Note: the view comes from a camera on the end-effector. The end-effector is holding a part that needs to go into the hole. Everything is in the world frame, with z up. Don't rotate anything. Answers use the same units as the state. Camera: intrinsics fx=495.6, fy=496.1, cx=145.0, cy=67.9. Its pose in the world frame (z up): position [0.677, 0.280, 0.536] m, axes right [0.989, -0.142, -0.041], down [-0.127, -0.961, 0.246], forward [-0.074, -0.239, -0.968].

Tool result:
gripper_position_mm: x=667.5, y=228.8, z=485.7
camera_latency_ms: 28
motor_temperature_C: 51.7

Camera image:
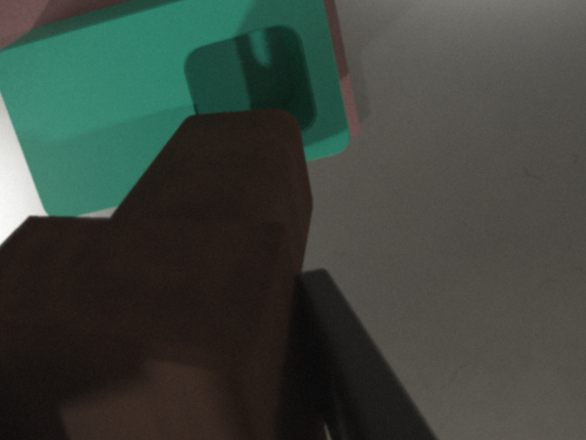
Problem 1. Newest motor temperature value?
51.7 C

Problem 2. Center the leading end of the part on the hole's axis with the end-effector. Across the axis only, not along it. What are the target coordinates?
x=671.9, y=241.8, z=485.7
